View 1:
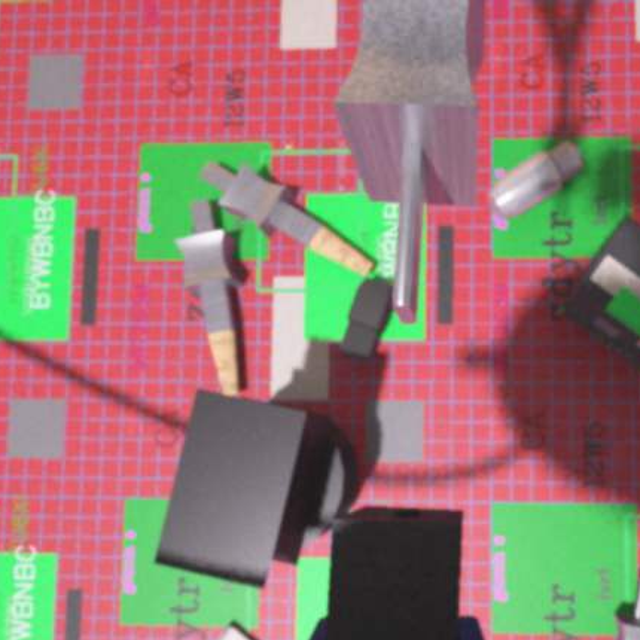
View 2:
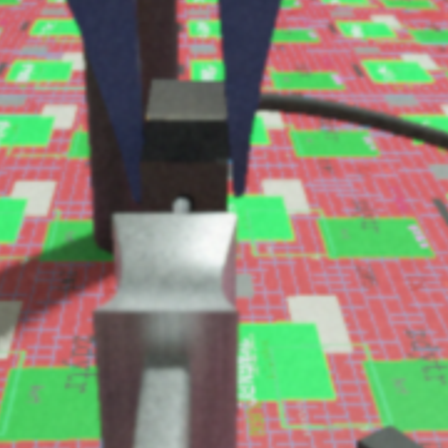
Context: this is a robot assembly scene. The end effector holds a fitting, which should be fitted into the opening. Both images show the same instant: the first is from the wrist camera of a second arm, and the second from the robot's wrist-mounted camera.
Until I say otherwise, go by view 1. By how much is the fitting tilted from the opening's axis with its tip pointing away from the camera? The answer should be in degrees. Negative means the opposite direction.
0
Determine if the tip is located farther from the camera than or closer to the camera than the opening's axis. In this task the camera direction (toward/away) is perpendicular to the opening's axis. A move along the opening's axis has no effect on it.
closer
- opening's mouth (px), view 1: x=407, y=513
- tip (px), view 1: x=405, y=315
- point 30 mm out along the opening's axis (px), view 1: x=418, y=291
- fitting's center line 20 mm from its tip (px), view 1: x=415, y=153
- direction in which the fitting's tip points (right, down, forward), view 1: [-0.06, 0.99, -0.10]
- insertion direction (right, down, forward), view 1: [-0.04, 0.99, -0.10]
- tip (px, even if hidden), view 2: x=182, y=227
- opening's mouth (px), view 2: x=185, y=222
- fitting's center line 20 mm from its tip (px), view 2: x=176, y=300
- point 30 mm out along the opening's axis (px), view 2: x=180, y=316
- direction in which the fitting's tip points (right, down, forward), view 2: [-0.02, -0.50, 0.87]
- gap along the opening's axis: 23.8 mm
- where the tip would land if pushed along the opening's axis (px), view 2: x=185, y=161
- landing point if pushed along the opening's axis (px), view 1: x=394, y=522
